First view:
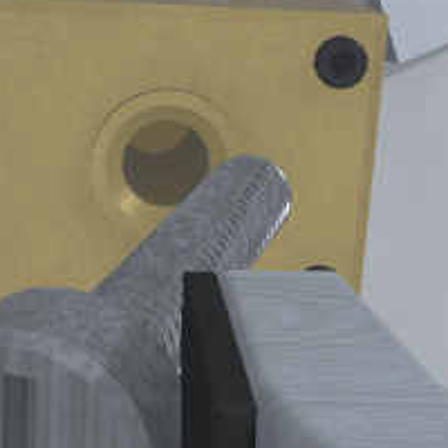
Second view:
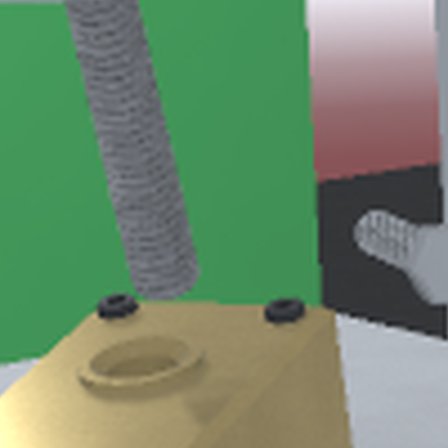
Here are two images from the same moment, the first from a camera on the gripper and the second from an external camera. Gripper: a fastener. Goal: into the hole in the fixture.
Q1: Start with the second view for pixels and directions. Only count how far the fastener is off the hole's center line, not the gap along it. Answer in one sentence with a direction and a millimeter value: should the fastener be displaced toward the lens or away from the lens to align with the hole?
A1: It should be displaced 7.4 mm toward the lens.
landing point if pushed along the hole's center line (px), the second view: [174, 332]
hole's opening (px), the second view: [139, 357]
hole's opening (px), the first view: [166, 167]
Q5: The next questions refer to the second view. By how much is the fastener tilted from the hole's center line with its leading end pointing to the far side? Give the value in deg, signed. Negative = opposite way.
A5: 19.7
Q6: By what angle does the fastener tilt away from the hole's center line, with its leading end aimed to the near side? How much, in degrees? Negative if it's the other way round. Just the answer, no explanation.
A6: -19.7
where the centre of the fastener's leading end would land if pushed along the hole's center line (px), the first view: [242, 181]
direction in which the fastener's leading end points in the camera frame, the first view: [0.36, -0.32, 0.88]
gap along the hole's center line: 8.3 mm
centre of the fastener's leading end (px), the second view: [166, 279]
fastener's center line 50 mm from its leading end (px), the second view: [102, 5]
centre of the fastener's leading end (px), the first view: [249, 195]
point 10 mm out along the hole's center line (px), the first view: [170, 183]
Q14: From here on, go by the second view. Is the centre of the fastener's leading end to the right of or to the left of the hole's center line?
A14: right
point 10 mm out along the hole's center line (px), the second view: [129, 293]
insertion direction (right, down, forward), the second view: [0.09, 0.95, 0.29]
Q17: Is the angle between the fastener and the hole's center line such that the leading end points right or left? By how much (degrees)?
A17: right, 3.6°
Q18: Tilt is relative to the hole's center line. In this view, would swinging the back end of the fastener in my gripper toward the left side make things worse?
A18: Yes
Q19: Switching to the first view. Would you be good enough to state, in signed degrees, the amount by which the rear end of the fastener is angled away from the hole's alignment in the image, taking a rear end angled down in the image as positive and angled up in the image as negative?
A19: +5.1°
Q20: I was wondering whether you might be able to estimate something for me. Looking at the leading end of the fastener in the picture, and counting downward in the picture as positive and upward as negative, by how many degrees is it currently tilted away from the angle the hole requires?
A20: -5.1°
